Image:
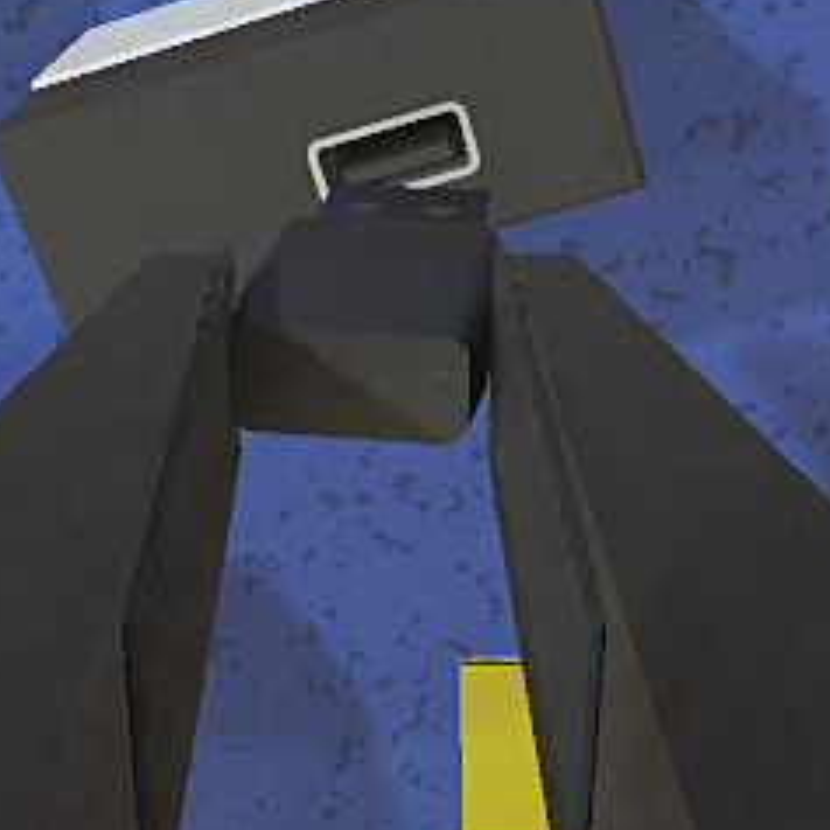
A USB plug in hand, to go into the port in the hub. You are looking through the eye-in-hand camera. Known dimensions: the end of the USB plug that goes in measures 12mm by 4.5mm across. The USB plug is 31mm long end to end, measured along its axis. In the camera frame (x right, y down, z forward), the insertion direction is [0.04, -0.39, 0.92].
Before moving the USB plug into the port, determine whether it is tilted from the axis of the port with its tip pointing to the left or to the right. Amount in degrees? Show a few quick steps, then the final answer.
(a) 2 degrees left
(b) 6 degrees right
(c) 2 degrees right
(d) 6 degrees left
Tip at (411, 214)
30 mm back along its center line: (349, 379)
If it were straight, that would be at (403, 385)
The difference has a component of 54.9 px to the left
At about 17.75 px/mm, that's 54.9 / 17.75 = 3.1 mm
Its tail end leans asin(3.1 / 30) = 6° that way, so its tip points to the right
Answer: b
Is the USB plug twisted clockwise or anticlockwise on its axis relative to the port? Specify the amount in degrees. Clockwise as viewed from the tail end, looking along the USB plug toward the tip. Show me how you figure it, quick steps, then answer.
Across its tip, its midline runs from (332, 210) to (490, 218)
Matched to the port, that would run from (336, 233) to (488, 194)
So it's rolled about 18° clockwise
Answer: Clockwise, 18 degrees
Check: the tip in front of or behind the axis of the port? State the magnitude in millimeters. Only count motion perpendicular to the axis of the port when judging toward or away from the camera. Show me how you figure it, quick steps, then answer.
Tip at (411, 214), port at (393, 157)
Gap along the axis ≈ 16.4 mm
Pushed straight in, it lands at (414, 152)
Its miss has a component of 6.1 px toward the viewer
Scale that way ≈ 11.24 px/mm
Offset = 6.1 / 11.24 = 0.5 mm
Answer: In front, 0.5 mm
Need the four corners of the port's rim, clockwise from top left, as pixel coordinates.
(314, 150), (456, 108), (472, 165), (332, 205)
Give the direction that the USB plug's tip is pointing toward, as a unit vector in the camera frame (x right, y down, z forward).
[0.15, -0.38, 0.91]
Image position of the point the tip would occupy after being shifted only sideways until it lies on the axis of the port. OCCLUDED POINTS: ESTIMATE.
(388, 219)
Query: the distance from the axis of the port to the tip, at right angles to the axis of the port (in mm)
1.8 mm
